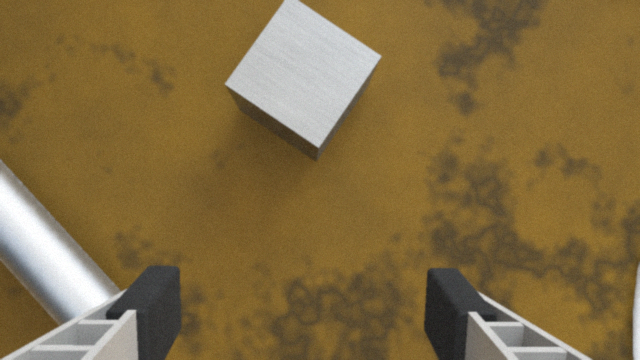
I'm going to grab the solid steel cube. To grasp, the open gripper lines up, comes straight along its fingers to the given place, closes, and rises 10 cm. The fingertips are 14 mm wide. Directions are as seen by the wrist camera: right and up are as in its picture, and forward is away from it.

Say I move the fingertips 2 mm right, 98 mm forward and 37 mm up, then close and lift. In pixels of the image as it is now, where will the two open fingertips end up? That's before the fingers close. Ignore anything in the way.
(247, 163) and (383, 165)

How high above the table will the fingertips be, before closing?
20 mm

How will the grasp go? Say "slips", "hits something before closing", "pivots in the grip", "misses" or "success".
slips

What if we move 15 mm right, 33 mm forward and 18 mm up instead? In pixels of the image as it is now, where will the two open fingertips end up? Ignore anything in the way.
(256, 215) and (448, 217)

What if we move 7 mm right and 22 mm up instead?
(208, 211) and (452, 213)

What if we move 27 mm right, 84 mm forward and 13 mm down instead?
(302, 282) and (446, 283)

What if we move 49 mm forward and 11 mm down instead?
(221, 296) and (395, 297)

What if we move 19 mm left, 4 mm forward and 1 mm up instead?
(109, 289) and (347, 290)
